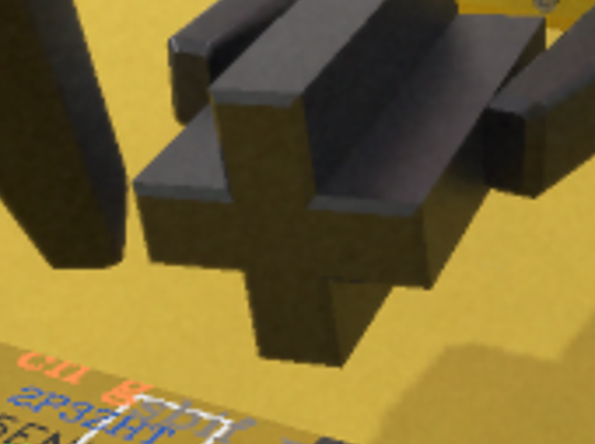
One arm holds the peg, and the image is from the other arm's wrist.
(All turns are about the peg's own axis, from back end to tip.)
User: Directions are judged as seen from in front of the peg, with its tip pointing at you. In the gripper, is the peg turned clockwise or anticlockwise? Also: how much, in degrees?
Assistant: 4° anticlockwise
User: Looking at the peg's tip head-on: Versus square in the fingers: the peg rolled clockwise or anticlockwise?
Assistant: anticlockwise
